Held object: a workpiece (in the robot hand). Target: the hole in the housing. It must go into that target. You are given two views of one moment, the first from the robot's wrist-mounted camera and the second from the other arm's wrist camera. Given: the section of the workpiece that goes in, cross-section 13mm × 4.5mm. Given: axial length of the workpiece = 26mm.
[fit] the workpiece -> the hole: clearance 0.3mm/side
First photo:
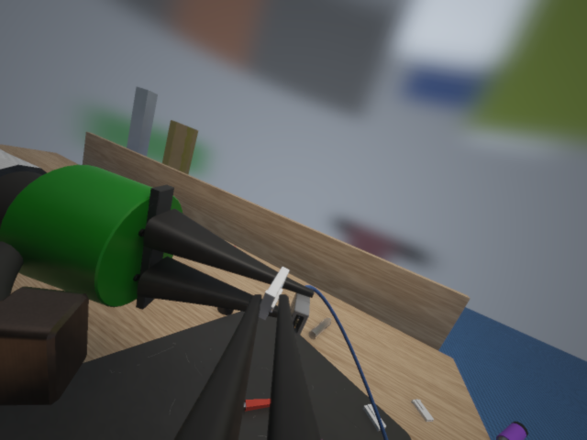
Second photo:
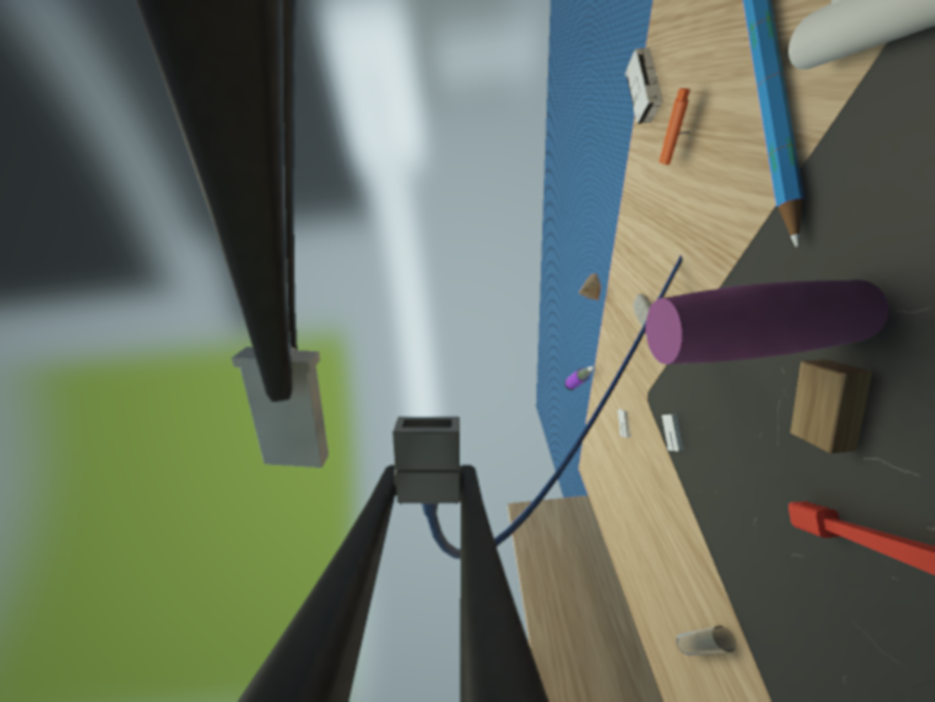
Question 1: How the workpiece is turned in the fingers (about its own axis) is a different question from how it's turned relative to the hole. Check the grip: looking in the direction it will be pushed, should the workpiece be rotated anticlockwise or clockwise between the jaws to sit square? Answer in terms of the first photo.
It should be rotated anticlockwise between the jaws.

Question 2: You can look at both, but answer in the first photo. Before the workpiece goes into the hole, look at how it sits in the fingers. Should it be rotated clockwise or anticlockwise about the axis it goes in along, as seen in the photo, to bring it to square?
It should be rotated anticlockwise.

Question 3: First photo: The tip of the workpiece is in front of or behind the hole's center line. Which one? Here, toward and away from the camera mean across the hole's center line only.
In front

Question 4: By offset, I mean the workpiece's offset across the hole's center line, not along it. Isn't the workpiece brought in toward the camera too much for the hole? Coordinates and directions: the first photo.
Yes

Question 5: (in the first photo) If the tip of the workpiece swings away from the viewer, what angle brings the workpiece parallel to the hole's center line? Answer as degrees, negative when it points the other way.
2

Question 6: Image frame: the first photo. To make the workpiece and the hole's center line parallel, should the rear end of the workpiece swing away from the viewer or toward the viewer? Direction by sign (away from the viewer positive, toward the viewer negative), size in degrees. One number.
-2

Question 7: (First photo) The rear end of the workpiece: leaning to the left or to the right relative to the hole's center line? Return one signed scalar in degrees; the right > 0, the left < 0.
-8

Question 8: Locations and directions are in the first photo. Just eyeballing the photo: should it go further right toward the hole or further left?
It should go further right.

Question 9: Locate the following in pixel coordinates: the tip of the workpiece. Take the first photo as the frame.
(282, 277)

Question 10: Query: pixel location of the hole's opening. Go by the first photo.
(296, 324)

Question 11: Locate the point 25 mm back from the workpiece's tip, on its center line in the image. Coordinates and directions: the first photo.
(266, 304)

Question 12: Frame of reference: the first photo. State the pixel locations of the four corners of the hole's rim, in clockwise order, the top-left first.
(296, 314), (304, 317), (296, 333), (289, 330)

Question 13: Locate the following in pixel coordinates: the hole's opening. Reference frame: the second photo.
(427, 423)

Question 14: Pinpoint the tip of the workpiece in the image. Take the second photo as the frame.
(297, 460)

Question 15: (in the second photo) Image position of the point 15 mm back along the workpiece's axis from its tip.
(286, 403)

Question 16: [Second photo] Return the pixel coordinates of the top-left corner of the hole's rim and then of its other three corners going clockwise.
(403, 418), (452, 418), (451, 427), (401, 427)

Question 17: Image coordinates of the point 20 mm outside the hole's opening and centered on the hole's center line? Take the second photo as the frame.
(424, 353)

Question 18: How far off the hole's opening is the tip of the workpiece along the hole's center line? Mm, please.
0.8 mm

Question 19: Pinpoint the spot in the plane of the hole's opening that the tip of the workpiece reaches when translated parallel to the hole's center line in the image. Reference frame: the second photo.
(297, 463)

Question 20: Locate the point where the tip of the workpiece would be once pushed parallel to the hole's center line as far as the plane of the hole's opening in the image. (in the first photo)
(282, 276)

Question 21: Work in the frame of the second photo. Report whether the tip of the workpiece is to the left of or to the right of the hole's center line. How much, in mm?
Left, 31.6 mm

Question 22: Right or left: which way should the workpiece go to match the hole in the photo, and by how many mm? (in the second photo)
Right, 31.6 mm
